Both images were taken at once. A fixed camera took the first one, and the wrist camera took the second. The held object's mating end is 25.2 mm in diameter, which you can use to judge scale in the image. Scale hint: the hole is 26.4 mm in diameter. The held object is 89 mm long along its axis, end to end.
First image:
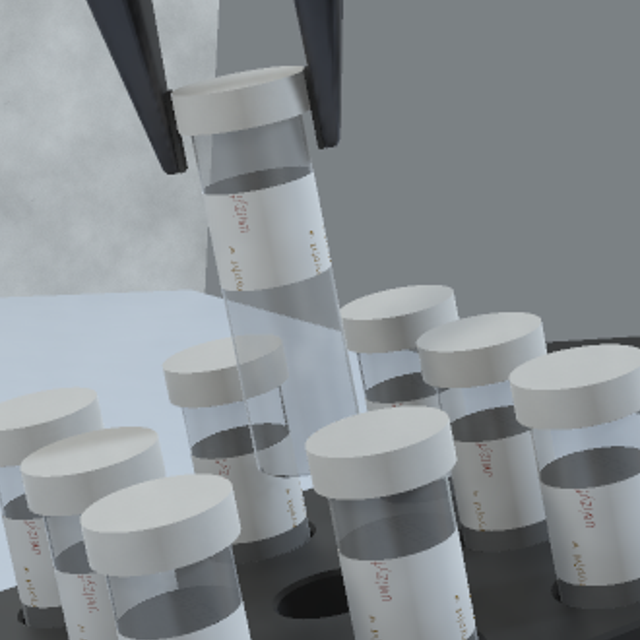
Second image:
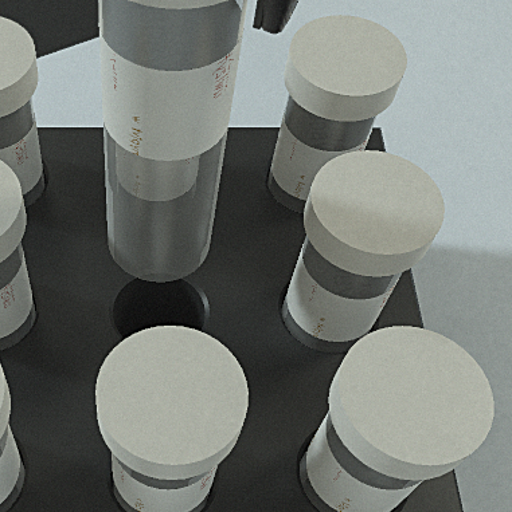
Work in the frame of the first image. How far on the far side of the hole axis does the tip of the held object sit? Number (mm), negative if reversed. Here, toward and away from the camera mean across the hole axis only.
-0.2
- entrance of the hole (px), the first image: (332,592)
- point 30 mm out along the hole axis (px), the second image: (163,248)
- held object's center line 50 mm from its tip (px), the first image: (271,248)
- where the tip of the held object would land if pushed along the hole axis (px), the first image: (338,591)
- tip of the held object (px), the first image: (312,459)
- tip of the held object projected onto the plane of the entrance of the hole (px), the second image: (154,307)
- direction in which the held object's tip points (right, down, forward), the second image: [0.00, 0.49, 0.87]
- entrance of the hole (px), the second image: (159,309)
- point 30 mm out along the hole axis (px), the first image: (308,469)
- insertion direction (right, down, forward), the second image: [0.00, 0.49, 0.87]
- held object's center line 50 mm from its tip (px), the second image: (167,89)
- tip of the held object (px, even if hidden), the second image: (158,241)

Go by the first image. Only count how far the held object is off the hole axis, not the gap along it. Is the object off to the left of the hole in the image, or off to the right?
It's off to the right.

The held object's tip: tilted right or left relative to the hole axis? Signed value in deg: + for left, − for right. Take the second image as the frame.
0
